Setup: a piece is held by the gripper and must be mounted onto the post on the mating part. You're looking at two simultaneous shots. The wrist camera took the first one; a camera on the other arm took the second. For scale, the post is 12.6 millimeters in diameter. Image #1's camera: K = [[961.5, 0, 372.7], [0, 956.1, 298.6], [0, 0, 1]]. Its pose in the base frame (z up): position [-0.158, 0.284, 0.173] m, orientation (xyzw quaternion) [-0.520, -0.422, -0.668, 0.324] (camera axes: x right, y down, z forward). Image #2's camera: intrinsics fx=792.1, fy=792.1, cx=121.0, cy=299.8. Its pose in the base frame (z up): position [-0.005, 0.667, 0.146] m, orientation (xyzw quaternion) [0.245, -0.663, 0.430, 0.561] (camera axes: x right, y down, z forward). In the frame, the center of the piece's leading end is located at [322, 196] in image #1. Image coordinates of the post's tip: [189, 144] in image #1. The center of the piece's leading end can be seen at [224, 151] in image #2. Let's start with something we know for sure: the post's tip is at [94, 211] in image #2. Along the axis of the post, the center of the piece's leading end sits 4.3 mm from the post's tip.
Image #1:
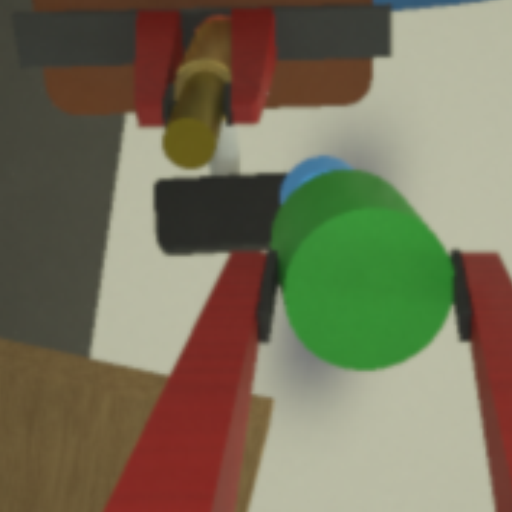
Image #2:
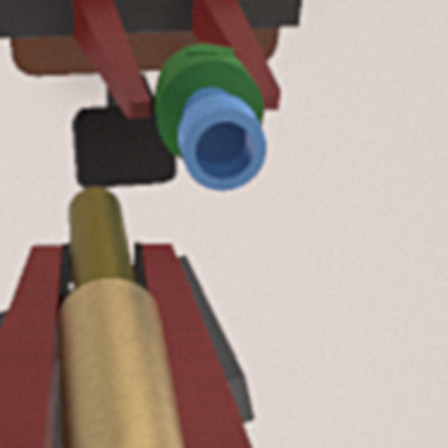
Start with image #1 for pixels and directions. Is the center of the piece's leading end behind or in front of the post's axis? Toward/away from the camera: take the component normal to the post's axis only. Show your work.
Leading end at [322, 196], post at [189, 144]
Gap along the axis ≈ 4.3 mm
Pushed straight on, it lands at [321, 190]
Its miss has a component of 28.1 px away from the viewer
Scale that way ≈ 4.02 px/mm
Offset = 28.1 / 4.02 = 7.0 mm
Answer: behind
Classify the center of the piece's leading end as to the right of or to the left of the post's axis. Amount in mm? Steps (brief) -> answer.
Leading end at [322, 196], post at [189, 144]
Gap along the axis ≈ 4.3 mm
Pushed straight on, it lands at [321, 190]
Its miss has a component of 137.4 px to the right
Scale that way ≈ 4.28 px/mm
Offset = 137.4 / 4.28 = 32.1 mm
Answer: right, 32.1 mm
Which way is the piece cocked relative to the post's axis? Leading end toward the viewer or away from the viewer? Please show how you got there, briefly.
Leading end at [322, 196]
50 mm back along its center line: [353, 258]
If it were straight, that would be at [328, 289]
The difference has a component of 32.2 px toward the viewer
At about 4.8 px/mm, that's 32.2 / 4.8 = 6.7 mm
Its rear end leans asin(6.7 / 50) = 8° that way, so its leading end points away from the viewer
Answer: away
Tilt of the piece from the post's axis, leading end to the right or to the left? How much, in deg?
left, 4°
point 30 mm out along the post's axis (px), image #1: [174, 188]
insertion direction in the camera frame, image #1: [-0.07, -0.45, 0.89]
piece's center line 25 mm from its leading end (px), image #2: [214, 126]
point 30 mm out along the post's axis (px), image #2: [88, 161]
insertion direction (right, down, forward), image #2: [0.08, 0.53, -0.84]
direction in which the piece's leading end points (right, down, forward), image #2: [-0.02, 0.43, -0.90]
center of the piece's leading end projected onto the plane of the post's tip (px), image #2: [228, 158]
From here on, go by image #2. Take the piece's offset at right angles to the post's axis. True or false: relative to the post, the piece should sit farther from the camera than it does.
True
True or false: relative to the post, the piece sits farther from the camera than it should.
False
